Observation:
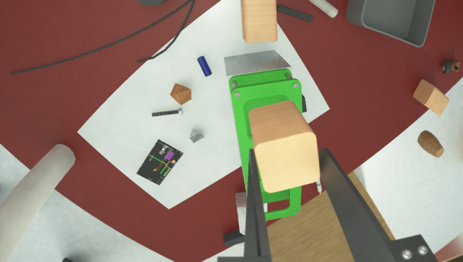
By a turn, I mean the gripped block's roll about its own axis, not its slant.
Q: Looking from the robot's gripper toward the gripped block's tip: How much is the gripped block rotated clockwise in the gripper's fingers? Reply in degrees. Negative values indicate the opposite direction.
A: -15
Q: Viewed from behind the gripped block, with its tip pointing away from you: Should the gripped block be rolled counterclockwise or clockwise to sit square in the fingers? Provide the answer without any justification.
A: clockwise
